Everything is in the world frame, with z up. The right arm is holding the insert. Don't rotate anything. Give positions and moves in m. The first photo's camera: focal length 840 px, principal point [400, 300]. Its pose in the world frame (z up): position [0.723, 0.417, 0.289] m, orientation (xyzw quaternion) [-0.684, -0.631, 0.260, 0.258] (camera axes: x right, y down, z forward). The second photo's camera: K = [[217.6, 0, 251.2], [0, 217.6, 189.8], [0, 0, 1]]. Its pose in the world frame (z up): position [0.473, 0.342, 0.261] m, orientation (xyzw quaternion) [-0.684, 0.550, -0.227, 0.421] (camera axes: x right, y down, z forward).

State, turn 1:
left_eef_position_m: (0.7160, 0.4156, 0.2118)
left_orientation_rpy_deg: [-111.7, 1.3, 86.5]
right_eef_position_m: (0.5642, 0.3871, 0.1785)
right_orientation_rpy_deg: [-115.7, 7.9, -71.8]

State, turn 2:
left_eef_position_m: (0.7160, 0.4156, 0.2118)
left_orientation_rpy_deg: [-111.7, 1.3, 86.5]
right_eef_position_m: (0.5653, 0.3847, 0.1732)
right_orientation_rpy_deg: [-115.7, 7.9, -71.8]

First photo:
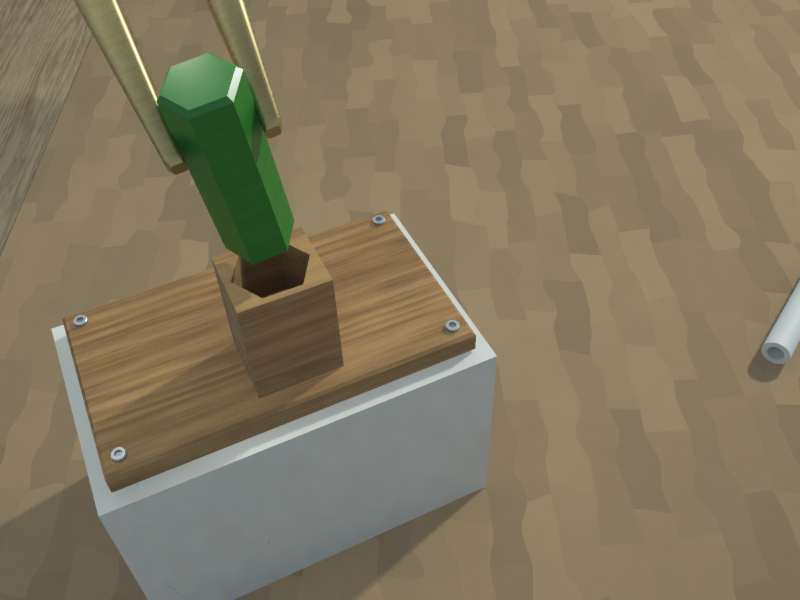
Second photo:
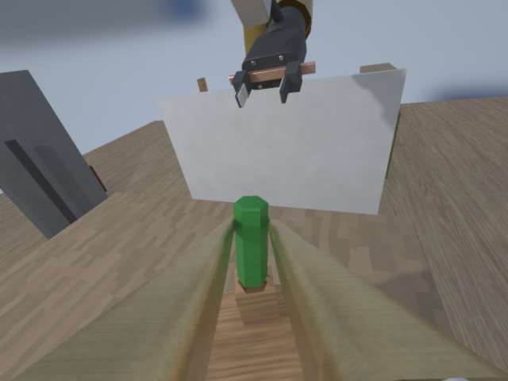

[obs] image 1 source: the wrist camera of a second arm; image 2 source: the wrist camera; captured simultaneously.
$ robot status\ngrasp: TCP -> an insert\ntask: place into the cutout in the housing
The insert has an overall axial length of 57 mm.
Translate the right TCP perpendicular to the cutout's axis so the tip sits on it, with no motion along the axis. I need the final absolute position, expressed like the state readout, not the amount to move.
(0.5693, 0.3863, 0.1732)
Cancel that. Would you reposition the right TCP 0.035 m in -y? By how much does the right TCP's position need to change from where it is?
(0.0000, -0.0350, 0.0000)
